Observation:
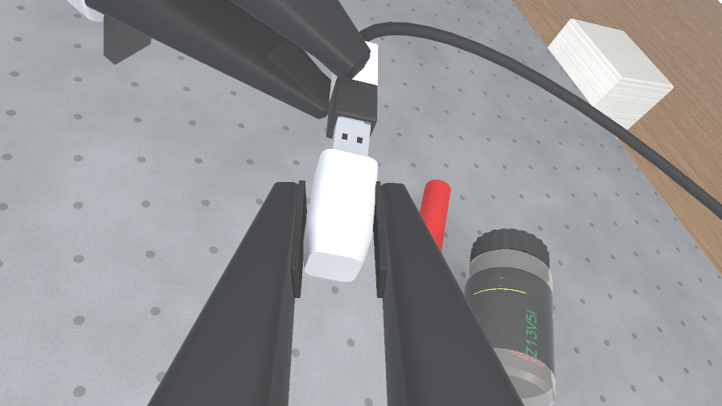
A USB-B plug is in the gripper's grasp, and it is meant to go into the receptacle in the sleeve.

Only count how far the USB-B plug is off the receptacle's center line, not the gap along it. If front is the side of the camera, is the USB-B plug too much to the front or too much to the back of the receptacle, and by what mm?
Too much to the front, 7.7 mm.
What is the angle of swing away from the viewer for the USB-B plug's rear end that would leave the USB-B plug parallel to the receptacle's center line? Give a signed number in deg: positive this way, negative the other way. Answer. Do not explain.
0.9
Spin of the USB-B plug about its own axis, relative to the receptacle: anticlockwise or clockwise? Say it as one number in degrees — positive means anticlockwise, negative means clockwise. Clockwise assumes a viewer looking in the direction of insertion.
1.2
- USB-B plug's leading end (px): [350, 130]
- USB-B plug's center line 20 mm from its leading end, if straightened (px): [347, 199]
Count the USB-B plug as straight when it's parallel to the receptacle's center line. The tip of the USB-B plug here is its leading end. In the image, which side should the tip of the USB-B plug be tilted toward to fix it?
Left
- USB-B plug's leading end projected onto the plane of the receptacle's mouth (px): [352, 108]
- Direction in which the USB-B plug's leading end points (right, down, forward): [0.08, -0.81, 0.58]
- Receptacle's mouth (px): [351, 129]
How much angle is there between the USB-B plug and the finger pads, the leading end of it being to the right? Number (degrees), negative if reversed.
5.9
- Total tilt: 3.4 degrees
